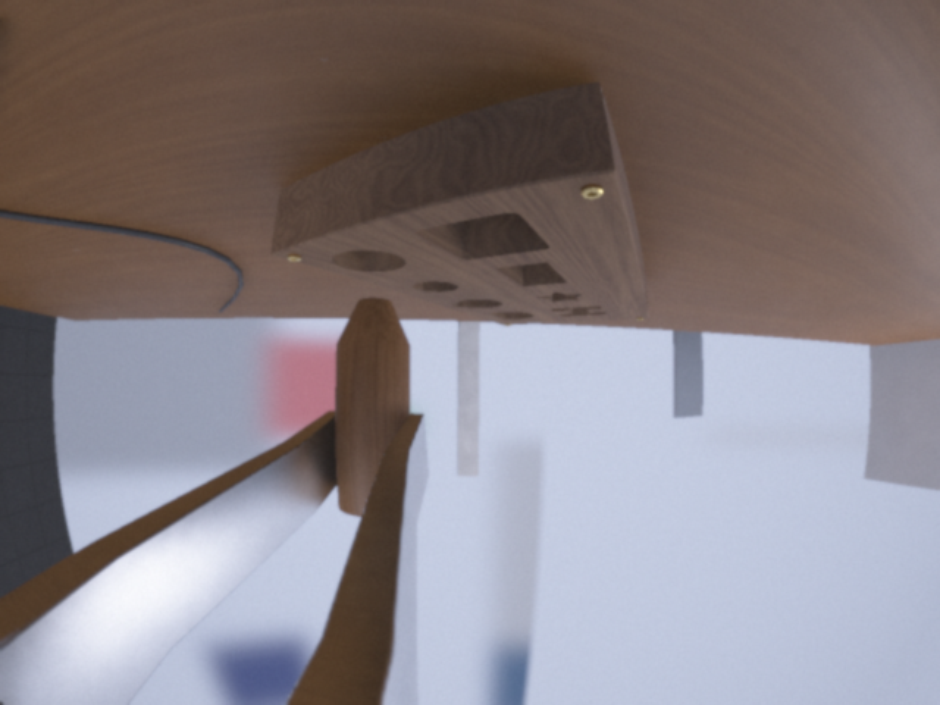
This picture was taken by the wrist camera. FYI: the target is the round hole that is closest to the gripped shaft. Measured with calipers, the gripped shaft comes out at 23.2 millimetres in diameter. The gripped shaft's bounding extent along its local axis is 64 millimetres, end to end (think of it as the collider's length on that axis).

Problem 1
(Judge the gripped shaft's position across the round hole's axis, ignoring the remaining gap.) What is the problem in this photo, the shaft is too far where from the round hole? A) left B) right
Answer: B
